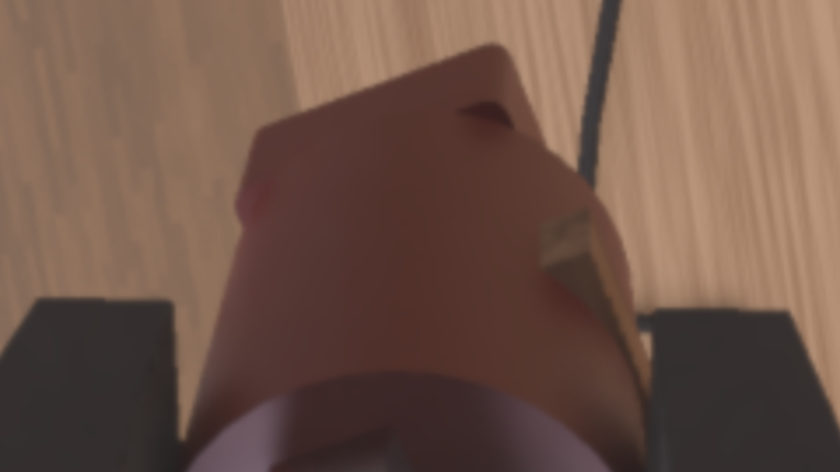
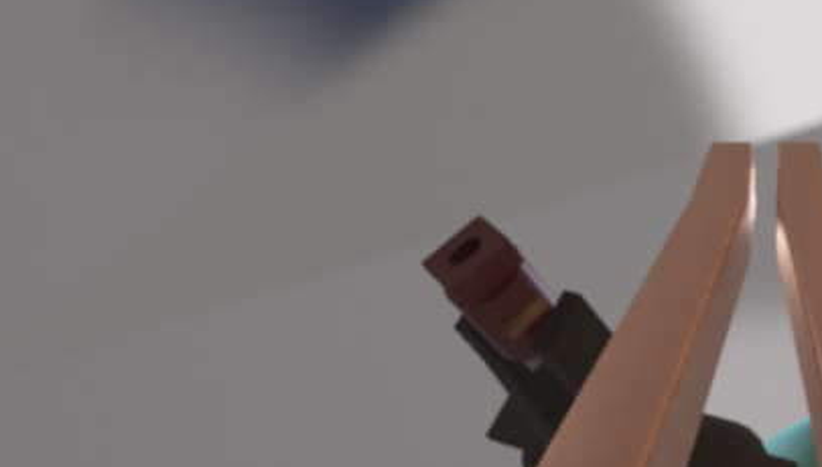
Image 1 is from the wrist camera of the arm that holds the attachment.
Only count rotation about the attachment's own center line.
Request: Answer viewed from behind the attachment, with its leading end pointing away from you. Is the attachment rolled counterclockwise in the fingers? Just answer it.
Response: Yes

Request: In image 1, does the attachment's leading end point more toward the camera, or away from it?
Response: Away
